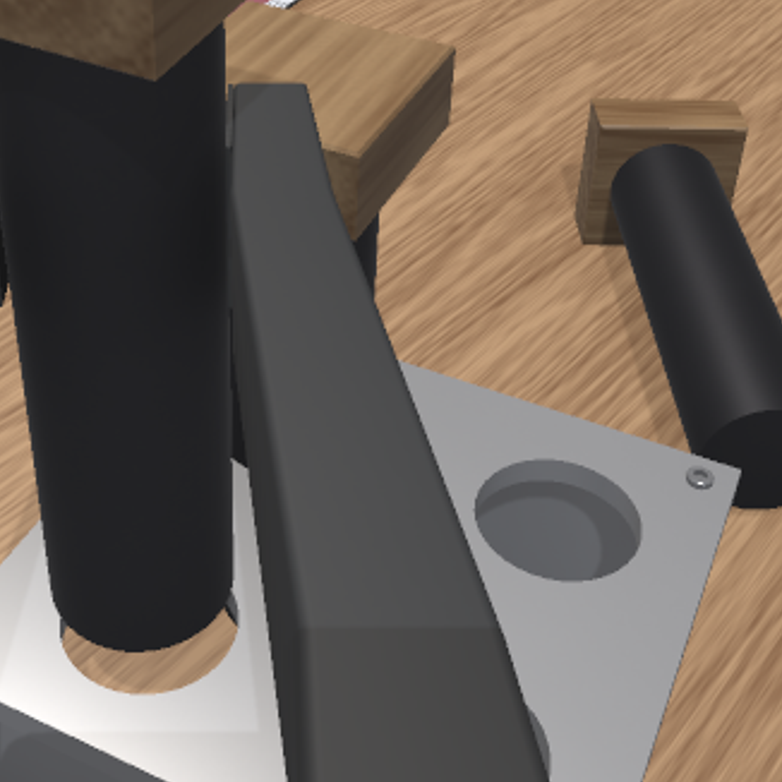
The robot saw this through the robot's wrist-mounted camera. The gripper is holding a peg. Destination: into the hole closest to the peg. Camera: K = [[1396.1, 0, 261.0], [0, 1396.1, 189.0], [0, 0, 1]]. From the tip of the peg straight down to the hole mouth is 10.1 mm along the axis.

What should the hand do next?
Tilt the peg's back end 3 degrees farther from the camera, pivoting on its tip. Move the peg 0.6 mm right and 0.7 mm farther from the camera. Then slide it straight in.

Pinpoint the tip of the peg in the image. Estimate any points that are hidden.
(142, 574)

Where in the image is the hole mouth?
(149, 619)

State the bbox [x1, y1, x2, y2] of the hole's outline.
[59, 551, 238, 694]

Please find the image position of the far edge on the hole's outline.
(145, 551)

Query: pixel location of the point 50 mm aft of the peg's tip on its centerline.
(121, 298)

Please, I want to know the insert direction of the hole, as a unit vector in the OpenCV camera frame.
[0.00, 0.84, 0.54]

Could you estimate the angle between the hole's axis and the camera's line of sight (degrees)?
40 degrees

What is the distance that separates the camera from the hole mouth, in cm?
21.0 cm

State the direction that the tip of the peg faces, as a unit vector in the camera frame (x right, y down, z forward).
[0.00, 0.81, 0.58]

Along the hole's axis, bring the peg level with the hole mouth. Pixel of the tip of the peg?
(145, 623)

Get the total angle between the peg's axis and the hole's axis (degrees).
3 degrees
